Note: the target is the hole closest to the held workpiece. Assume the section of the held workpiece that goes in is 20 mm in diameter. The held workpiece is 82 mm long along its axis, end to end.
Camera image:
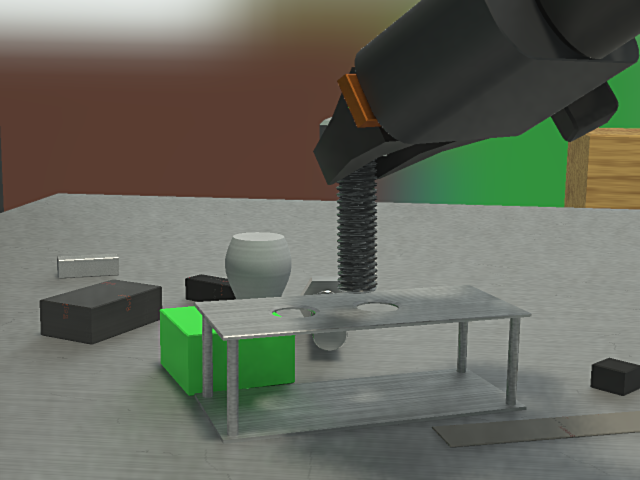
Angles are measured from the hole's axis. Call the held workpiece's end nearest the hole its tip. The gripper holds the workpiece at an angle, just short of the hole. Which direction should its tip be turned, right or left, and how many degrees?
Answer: Left, 1.7 degrees
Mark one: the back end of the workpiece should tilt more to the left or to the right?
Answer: right
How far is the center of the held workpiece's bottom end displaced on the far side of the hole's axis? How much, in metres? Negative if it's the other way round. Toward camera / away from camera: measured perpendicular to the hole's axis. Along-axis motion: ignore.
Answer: +0.0013
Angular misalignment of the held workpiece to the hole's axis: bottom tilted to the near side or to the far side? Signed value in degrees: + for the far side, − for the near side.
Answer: +2.2
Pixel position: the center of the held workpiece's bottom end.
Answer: [357, 288]
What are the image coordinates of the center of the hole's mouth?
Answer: [377, 305]
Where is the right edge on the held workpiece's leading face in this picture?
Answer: [376, 288]
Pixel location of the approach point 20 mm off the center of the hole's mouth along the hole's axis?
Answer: [378, 264]
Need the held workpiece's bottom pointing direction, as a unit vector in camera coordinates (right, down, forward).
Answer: [0.02, 0.98, 0.21]
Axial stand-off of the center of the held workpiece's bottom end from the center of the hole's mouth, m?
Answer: 0.0076 m
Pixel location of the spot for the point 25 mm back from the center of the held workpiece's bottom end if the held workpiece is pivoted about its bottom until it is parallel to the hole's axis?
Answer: [358, 238]
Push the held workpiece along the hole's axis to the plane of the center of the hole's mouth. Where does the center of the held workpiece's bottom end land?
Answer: [357, 304]
